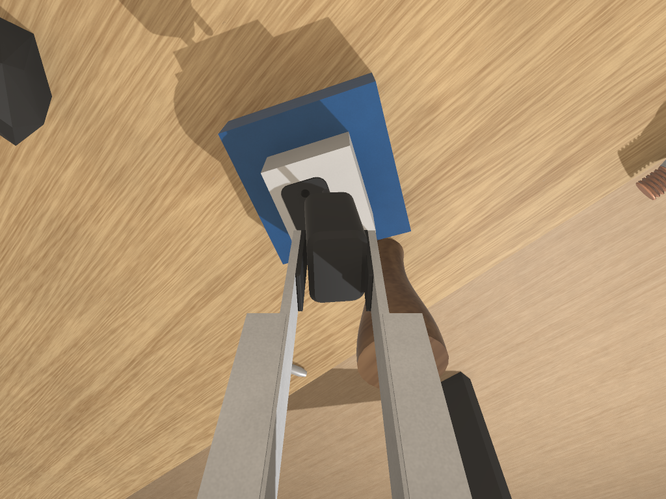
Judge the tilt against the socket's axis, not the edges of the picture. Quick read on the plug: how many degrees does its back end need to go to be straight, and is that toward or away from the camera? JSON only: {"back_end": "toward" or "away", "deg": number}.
{"back_end": "away", "deg": 4.0}
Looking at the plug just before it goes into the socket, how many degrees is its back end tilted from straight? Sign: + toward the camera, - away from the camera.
+4.0°
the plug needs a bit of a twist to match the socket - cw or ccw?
ccw
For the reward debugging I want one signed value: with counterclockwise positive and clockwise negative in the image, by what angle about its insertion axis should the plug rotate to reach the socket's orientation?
17.6°
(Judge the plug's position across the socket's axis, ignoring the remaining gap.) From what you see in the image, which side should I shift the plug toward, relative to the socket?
The left
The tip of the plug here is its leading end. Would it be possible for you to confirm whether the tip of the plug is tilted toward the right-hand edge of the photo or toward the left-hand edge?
It is tilted toward the left-hand edge.
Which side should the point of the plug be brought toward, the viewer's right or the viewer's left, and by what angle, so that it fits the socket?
The viewer's right, 5.2°
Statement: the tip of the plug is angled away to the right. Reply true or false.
false
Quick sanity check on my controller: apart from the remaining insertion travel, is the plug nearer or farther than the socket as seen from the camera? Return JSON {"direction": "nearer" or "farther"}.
{"direction": "nearer"}
